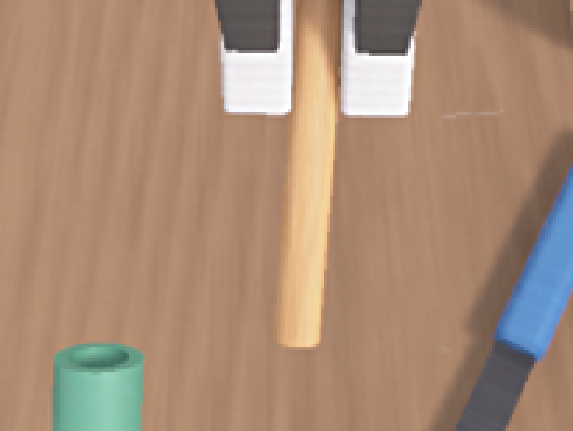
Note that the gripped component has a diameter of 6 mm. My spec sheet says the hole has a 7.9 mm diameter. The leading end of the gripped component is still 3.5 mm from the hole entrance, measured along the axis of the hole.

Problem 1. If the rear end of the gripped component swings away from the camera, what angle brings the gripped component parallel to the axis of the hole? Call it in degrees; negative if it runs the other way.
4
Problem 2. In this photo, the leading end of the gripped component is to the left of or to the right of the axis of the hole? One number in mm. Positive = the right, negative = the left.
25.7
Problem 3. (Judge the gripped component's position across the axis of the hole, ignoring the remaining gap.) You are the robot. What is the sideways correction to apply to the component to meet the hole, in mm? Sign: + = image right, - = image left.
-25.7 mm
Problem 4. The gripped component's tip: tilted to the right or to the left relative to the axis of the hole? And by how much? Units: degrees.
left, 1°
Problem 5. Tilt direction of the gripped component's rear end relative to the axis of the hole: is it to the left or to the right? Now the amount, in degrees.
right, 1°
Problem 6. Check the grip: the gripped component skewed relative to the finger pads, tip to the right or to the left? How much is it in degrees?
left, 3°
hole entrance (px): [98, 357]
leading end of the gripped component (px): [296, 338]
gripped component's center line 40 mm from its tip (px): [318, 35]
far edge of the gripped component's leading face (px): [294, 329]
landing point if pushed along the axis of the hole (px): [295, 364]
